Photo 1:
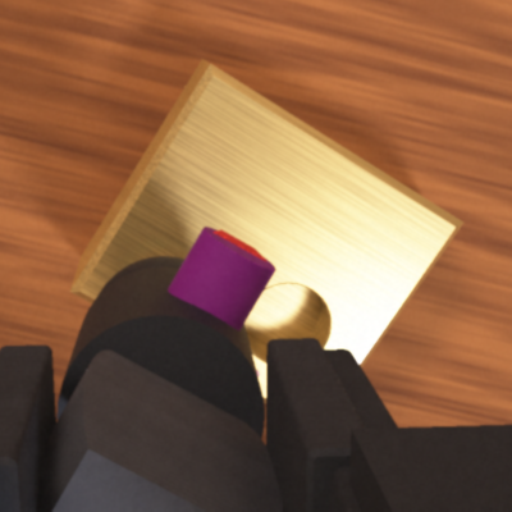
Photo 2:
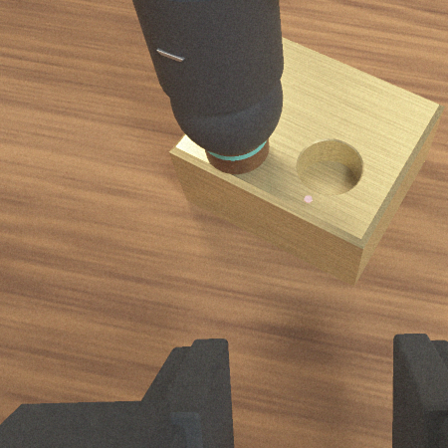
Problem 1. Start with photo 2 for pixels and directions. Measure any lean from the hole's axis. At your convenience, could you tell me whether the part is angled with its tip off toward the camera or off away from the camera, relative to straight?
Toward
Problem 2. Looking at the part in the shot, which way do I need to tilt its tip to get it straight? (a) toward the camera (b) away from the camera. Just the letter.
b
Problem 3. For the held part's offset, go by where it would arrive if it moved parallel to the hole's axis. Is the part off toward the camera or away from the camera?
away from the camera
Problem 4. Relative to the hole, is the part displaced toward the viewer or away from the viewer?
Away from the viewer
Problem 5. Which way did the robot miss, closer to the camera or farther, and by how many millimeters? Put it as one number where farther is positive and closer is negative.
+5.8 mm
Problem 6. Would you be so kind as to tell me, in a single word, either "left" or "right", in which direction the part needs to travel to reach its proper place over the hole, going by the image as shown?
right
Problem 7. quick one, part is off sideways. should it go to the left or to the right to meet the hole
to the right
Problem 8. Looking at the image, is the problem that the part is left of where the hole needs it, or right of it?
It's left of it.
